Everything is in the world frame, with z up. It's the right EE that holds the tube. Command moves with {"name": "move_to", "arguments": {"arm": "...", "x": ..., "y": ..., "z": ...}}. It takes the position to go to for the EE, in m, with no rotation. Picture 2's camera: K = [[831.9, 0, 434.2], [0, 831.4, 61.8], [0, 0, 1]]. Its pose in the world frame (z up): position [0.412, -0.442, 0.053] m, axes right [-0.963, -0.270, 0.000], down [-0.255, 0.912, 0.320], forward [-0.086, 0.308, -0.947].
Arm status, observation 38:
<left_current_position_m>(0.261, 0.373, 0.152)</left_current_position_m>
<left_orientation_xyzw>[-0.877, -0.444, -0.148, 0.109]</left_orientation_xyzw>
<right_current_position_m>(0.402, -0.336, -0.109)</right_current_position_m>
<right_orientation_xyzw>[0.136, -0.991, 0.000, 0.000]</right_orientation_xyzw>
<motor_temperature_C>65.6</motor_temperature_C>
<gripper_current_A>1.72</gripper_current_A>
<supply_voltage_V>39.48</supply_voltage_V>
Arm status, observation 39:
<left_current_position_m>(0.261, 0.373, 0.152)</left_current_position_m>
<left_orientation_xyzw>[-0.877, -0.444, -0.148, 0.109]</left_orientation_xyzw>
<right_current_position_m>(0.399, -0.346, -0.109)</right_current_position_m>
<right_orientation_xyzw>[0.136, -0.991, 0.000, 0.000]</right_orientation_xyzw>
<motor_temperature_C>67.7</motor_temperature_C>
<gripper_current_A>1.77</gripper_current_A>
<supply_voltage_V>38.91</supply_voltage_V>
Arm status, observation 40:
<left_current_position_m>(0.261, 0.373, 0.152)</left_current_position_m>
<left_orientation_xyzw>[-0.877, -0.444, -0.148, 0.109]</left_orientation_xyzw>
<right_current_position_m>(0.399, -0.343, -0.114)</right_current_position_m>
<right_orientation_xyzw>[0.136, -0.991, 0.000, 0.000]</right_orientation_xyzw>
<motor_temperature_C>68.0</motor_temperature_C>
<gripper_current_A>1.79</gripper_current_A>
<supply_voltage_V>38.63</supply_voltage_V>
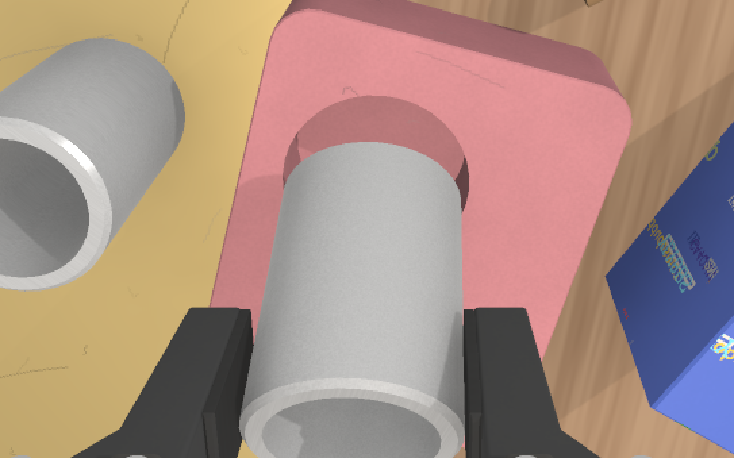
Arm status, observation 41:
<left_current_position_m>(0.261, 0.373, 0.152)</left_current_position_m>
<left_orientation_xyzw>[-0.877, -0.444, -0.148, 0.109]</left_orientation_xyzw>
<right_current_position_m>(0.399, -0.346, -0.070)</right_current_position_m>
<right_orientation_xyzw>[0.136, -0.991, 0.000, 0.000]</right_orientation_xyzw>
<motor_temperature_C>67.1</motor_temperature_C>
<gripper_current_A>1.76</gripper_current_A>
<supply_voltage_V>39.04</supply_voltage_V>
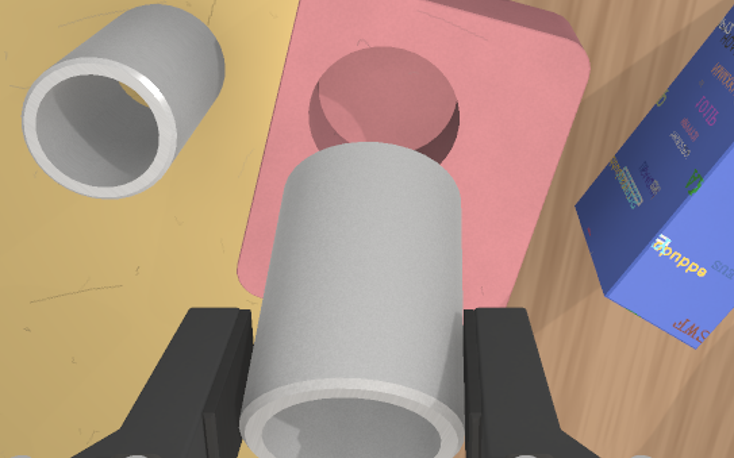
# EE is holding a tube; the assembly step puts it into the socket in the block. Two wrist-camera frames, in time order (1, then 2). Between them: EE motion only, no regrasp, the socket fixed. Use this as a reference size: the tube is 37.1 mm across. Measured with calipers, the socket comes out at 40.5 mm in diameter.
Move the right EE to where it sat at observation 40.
{"name": "move_to", "arguments": {"arm": "right", "x": 0.399, "y": -0.343, "z": -0.114}}
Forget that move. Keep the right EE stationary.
{"name": "move_to", "arguments": {"arm": "right", "x": 0.399, "y": -0.346, "z": -0.070}}
